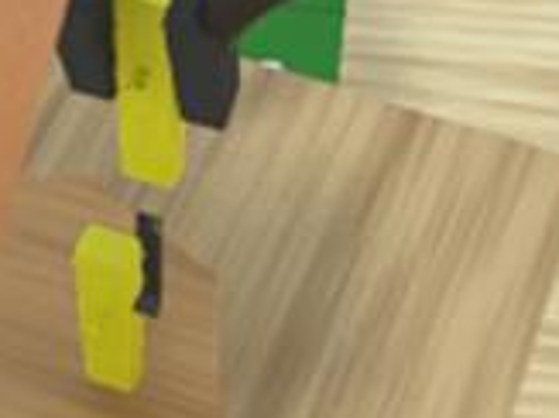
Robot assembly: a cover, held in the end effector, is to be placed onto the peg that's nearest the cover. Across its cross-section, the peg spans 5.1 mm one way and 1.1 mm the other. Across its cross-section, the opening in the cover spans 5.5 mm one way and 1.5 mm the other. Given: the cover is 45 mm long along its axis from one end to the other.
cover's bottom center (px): (152, 170)
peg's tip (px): (148, 216)
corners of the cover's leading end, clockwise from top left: (133, 150), (184, 166), (172, 190), (121, 174)
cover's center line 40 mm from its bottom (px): (152, 6)
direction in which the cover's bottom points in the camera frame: [0.00, 0.46, 0.89]
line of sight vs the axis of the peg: 36°
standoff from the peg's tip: 16 mm
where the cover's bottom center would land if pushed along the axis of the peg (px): (153, 225)
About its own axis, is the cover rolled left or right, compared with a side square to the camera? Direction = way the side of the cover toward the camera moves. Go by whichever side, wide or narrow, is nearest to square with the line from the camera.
left
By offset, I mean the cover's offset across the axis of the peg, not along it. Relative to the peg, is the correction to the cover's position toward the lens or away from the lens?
Away from the lens
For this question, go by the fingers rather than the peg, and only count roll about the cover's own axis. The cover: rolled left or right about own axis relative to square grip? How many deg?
left, 3°
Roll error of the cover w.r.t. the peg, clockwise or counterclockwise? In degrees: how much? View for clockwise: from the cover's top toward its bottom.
0°
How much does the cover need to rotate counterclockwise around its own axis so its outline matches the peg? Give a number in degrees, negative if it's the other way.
0
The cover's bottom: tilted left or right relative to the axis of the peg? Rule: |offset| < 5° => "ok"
ok
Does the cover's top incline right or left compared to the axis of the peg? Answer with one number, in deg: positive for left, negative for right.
0
